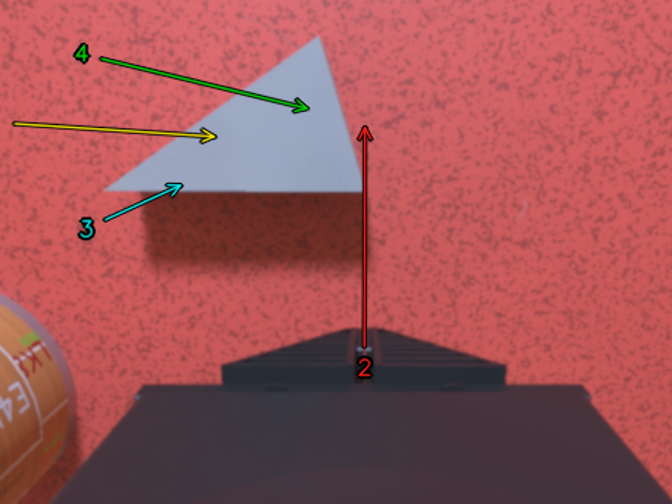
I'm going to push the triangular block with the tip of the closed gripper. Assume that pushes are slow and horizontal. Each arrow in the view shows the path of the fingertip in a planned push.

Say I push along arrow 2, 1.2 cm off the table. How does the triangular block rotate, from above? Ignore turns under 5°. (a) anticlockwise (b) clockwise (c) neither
a
